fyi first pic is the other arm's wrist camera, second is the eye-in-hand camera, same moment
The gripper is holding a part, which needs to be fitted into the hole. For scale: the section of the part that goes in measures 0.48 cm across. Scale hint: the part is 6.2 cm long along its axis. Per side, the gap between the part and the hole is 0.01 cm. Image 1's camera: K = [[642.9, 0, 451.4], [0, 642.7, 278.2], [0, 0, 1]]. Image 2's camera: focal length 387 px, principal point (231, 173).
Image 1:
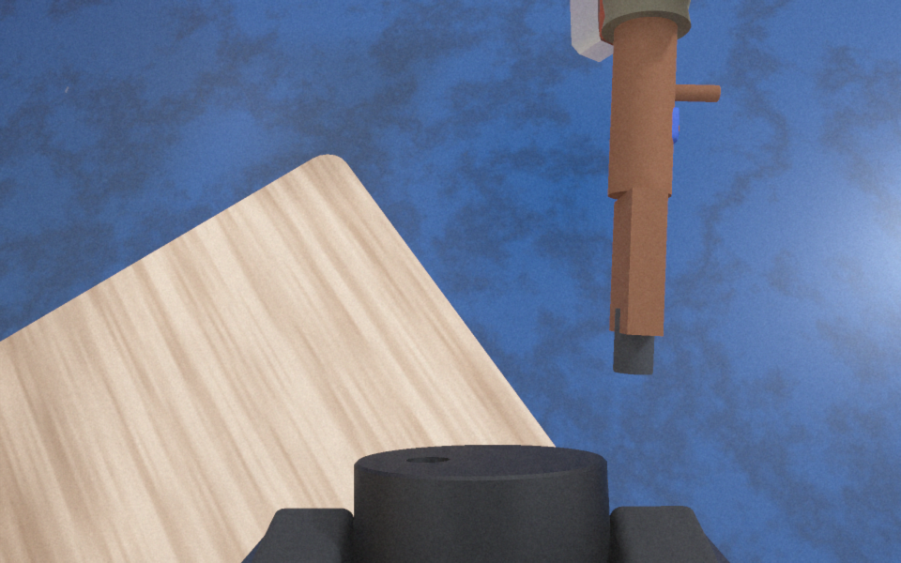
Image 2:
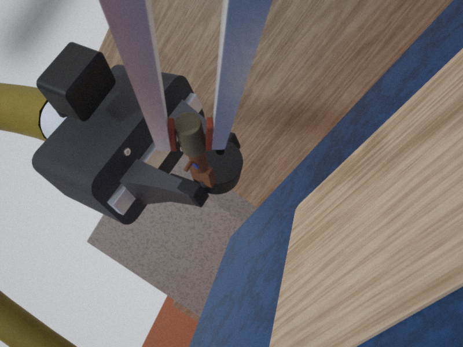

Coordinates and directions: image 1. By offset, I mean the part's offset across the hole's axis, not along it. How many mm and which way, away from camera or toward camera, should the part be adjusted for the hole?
6.4 mm toward the camera.
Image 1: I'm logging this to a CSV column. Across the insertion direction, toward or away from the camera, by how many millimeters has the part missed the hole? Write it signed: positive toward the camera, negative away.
-6.4
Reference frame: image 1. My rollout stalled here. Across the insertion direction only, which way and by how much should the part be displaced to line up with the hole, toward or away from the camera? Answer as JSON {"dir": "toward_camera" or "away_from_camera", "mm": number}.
{"dir": "toward_camera", "mm": 6.4}
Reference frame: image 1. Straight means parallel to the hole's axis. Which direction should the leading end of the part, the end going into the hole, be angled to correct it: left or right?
right
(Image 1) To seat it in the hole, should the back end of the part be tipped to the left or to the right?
left
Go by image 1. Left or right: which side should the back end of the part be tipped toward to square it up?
Left
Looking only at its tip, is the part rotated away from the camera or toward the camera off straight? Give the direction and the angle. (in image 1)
Away from the camera, 6°
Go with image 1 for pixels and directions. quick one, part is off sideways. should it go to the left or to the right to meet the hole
to the left
